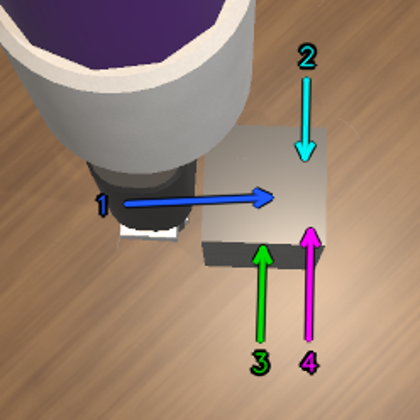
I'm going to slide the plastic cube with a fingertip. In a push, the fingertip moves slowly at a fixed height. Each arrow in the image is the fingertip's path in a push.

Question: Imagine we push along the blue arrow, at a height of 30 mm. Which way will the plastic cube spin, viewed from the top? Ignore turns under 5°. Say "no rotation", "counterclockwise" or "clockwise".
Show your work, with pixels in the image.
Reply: The push goes from [126, 203] to [269, 197].
In the image, it goes mostly right.
The center of mass is at [263, 200].
The push's line passes through the center of mass.
Pushing right, through the center of mass, slides it with almost no turn.
Answer: no rotation
